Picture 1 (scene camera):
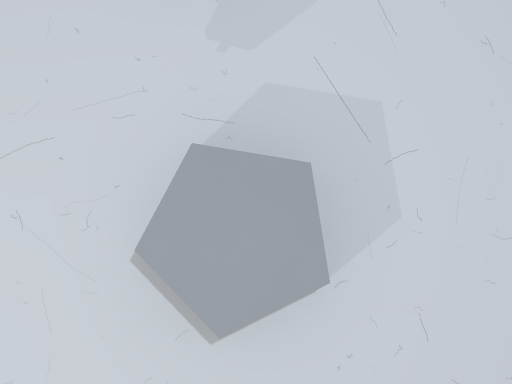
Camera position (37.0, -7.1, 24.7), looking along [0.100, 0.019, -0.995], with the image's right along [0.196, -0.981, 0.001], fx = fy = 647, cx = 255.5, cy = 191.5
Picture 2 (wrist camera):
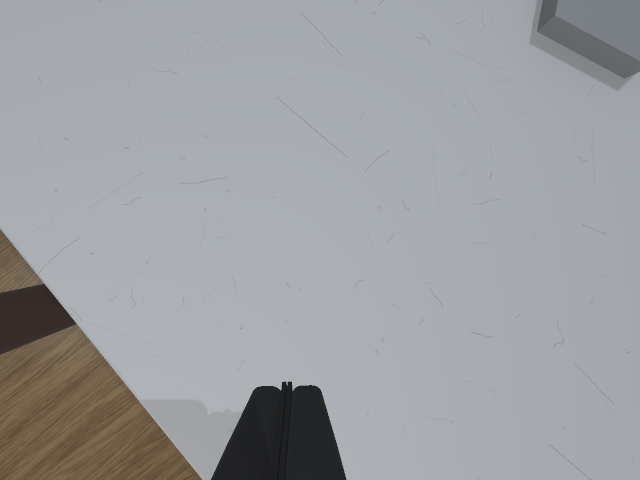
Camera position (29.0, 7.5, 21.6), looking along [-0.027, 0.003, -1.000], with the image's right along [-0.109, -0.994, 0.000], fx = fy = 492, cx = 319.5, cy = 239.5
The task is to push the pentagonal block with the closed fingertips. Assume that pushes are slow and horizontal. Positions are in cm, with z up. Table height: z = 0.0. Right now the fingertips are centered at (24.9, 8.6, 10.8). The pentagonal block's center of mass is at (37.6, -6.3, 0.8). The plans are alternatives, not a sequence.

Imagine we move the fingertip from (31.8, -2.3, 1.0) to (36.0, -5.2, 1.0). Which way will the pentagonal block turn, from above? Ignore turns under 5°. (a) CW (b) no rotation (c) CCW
b

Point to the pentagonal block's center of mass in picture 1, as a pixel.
(238, 235)

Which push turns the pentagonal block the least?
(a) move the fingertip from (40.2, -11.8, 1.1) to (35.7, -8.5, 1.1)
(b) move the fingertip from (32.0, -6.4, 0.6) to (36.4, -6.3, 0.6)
(b)
